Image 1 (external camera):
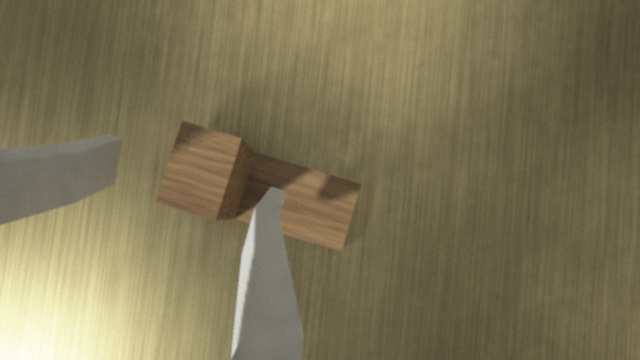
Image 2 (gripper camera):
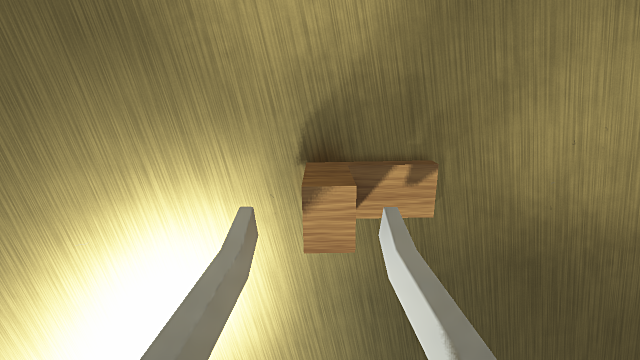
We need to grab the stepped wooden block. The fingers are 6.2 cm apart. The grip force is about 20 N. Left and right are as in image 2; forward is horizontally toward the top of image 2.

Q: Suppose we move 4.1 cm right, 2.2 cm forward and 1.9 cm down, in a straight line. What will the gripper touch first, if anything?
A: The stepped wooden block
